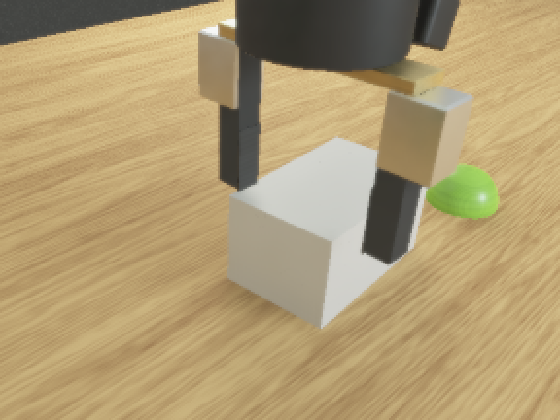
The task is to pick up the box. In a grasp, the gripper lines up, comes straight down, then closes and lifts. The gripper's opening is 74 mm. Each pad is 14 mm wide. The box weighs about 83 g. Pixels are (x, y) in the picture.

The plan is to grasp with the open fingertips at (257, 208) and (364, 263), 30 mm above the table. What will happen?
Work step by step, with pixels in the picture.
Way in: clear.
The fingers overlap it by 23 mm from their tips.
Width at the pads: 63 mm
Once gripped, the pads press on it head-on.
Weight: about 83 g
Center of mass: (329, 223), 21 mm horizontally from the middle of where it's gripped
The pads can hold that.
Answer: It's held firmly, and lifts cleanly.
